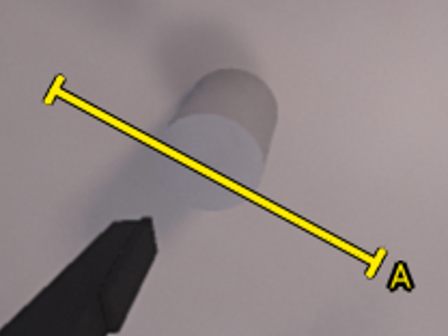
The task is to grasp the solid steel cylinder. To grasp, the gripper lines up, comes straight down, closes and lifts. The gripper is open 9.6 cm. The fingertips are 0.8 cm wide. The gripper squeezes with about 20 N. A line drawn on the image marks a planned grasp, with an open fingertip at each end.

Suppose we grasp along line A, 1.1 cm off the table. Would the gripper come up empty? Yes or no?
Yes
